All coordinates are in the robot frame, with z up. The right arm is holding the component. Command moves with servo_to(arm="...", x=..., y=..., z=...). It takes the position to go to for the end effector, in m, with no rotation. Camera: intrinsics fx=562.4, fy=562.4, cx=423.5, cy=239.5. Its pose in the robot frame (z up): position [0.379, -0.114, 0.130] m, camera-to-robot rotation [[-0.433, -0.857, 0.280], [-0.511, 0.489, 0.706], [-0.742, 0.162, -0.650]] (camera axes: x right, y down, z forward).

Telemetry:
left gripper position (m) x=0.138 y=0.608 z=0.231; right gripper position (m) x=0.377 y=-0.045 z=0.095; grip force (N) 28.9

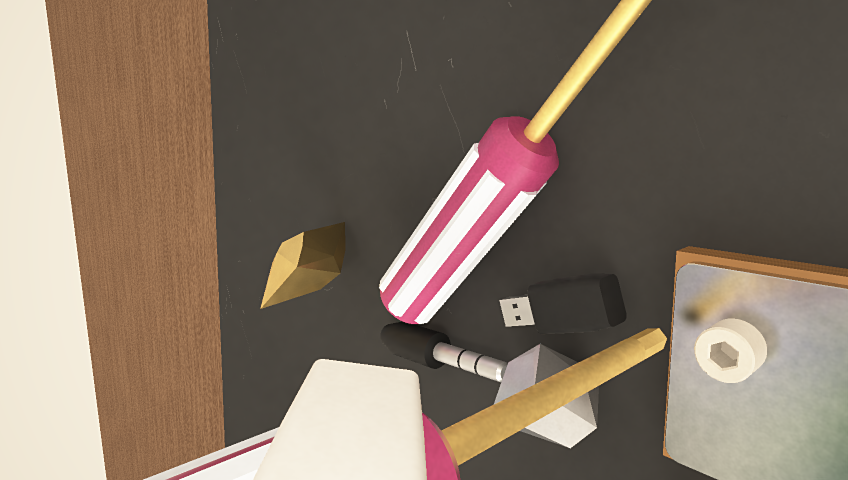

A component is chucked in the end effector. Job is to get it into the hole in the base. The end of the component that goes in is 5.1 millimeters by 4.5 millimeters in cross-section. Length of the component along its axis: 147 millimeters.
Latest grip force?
28.9 N

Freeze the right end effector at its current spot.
servo_to(arm="right", x=0.377, y=-0.045, z=0.095)

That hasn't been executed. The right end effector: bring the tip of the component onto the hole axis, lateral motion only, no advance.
servo_to(arm="right", x=0.369, y=-0.055, z=0.095)
